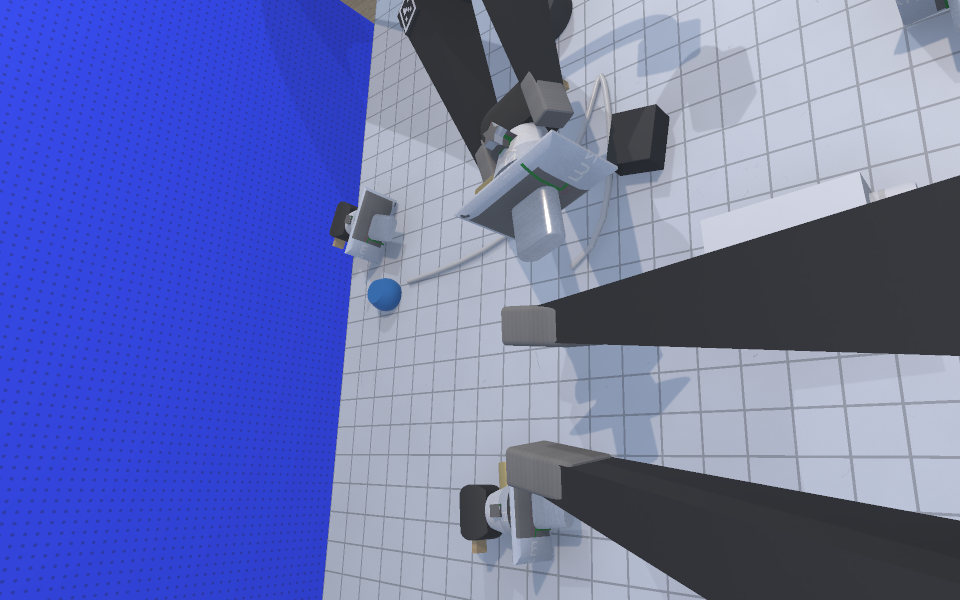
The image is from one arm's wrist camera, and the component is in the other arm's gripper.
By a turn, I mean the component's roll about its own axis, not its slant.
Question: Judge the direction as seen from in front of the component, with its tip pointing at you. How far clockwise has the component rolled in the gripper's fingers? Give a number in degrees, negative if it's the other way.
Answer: +14
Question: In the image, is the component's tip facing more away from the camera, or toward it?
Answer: toward
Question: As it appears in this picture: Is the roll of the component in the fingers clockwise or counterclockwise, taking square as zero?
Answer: clockwise
